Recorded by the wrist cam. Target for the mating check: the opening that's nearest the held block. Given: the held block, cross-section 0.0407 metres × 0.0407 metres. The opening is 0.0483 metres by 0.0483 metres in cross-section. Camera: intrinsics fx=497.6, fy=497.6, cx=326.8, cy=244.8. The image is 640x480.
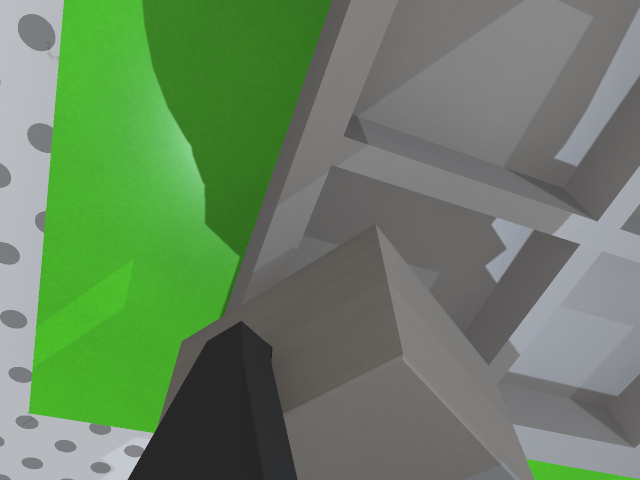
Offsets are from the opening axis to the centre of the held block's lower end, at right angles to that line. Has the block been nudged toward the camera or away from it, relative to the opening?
Away from it
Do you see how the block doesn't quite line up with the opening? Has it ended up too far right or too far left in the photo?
It's ended up too far left.
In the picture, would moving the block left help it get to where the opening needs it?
No
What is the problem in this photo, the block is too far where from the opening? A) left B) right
A
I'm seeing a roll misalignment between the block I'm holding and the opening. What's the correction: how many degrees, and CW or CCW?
34° CCW
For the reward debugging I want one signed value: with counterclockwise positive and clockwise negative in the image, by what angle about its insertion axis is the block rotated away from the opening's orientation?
-34°
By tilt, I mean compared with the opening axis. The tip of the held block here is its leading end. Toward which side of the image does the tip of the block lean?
Right
